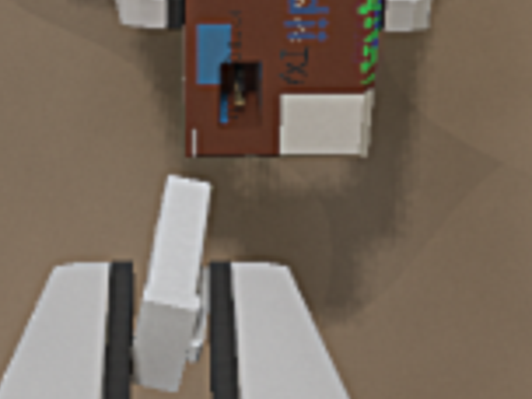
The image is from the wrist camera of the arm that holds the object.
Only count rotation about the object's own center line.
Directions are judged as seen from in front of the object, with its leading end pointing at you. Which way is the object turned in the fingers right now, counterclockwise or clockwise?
Counterclockwise

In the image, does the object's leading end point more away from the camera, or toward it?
Away

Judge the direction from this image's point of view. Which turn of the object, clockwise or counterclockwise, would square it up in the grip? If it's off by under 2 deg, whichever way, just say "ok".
Counterclockwise

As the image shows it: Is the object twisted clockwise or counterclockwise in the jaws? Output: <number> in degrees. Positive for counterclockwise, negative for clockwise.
-10.3
